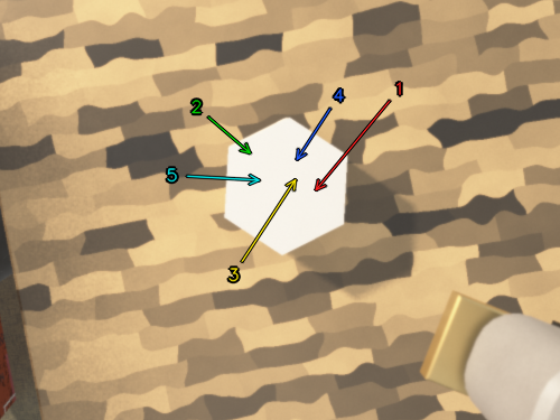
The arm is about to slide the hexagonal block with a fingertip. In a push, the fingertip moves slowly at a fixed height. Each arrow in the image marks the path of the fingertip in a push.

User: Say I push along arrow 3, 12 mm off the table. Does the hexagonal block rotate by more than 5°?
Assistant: Yes.
